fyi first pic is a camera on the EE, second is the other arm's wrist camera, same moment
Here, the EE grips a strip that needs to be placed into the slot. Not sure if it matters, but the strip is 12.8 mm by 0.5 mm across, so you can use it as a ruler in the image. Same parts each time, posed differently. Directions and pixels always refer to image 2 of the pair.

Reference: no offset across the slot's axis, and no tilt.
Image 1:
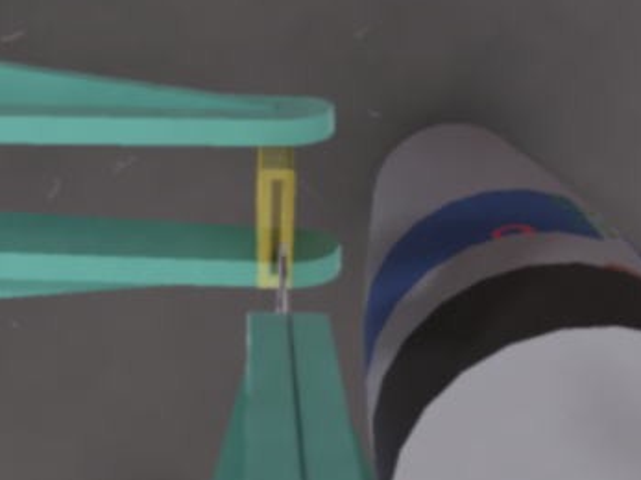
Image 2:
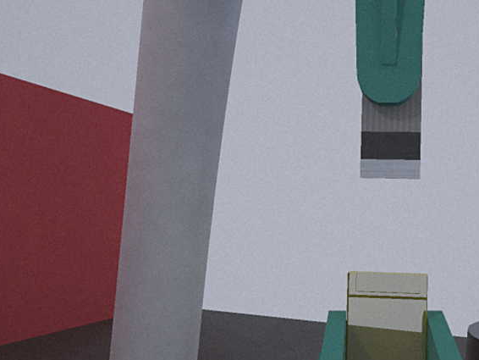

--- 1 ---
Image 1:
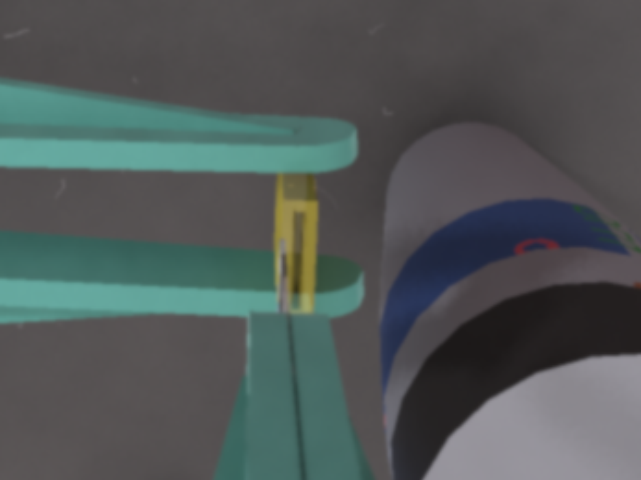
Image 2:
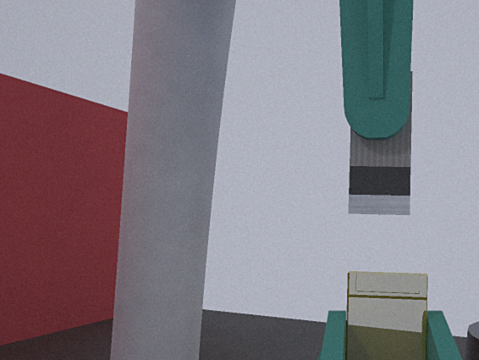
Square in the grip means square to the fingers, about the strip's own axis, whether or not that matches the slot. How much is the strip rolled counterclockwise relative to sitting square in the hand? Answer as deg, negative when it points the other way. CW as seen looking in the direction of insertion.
0

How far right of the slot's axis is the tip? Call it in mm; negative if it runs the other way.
-2.1
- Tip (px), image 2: x=378, y=214
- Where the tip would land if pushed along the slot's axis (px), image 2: x=377, y=274
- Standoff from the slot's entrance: 12.3 mm

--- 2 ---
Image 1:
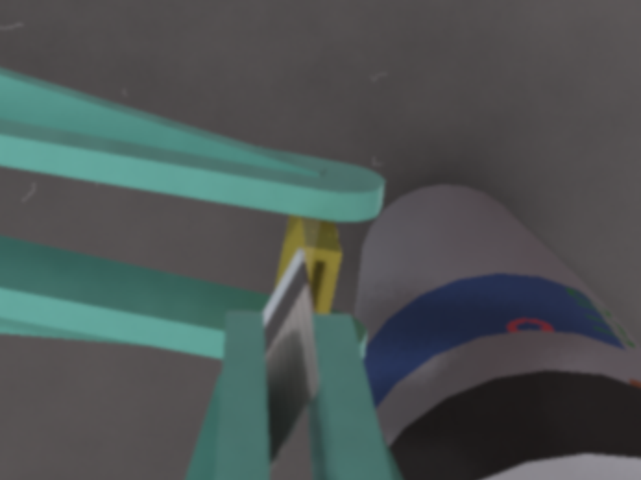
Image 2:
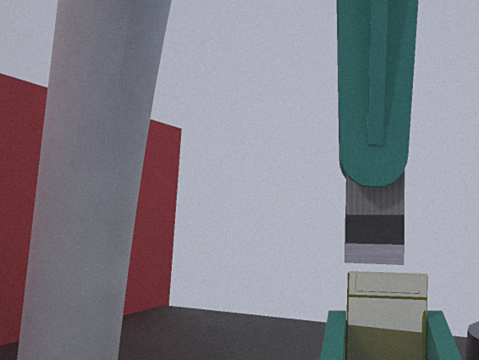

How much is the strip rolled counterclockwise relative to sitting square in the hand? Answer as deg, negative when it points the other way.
-26

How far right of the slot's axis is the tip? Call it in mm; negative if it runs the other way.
-3.0
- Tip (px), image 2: x=373, y=263
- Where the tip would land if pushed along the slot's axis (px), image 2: x=373, y=274
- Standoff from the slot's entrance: 2.2 mm

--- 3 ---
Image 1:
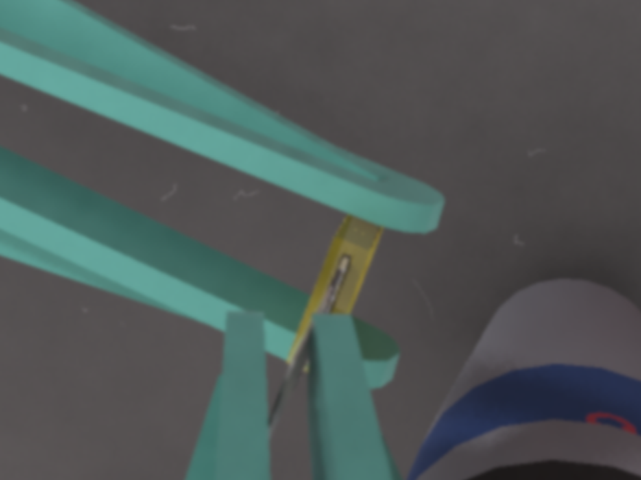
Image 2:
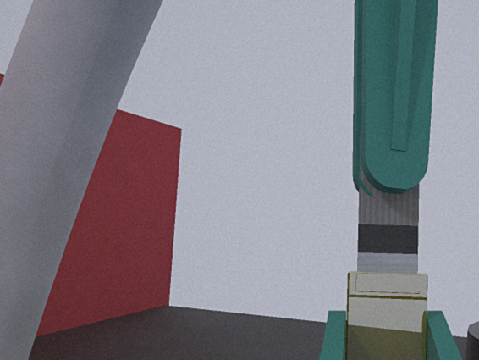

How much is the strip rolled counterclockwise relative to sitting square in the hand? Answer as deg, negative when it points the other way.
-18

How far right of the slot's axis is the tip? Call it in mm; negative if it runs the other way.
-0.1
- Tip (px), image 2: x=387, y=272
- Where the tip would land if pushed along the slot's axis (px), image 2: x=387, y=273
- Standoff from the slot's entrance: 0.2 mm
